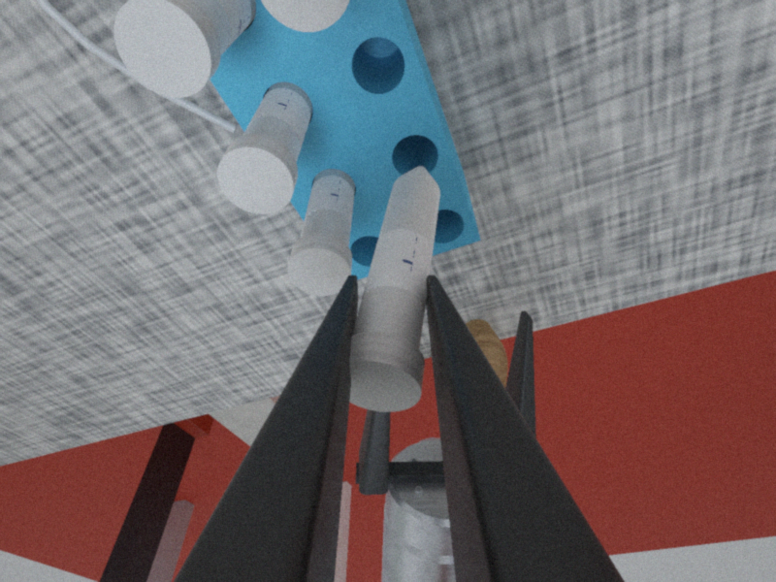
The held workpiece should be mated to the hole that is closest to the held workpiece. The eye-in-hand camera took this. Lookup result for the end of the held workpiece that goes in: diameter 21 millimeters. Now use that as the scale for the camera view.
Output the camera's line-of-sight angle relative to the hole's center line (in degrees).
27°

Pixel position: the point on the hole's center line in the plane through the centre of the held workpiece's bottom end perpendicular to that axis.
[416, 168]

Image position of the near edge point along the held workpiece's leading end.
[419, 166]

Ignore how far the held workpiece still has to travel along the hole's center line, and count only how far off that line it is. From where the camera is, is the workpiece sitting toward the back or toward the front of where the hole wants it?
back

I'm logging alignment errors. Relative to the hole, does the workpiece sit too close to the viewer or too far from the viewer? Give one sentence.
It sits too far from the viewer.

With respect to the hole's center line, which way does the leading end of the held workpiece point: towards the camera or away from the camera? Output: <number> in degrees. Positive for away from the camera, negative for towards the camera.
-1

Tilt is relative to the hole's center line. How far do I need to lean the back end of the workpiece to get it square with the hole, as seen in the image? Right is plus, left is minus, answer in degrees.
9°

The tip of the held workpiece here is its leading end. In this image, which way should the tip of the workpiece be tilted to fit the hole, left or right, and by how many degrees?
Left, 9 degrees

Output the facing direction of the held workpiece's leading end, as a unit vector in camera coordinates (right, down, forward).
[0.16, -0.70, 0.69]

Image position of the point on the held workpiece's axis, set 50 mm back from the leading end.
[406, 237]

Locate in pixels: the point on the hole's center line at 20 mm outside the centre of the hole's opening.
[417, 178]

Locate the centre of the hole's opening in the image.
[415, 157]

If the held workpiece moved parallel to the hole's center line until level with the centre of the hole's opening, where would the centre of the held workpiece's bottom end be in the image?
[419, 159]

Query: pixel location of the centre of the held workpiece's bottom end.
[420, 171]

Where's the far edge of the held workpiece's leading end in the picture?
[420, 176]

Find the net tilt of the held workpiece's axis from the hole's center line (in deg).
9°
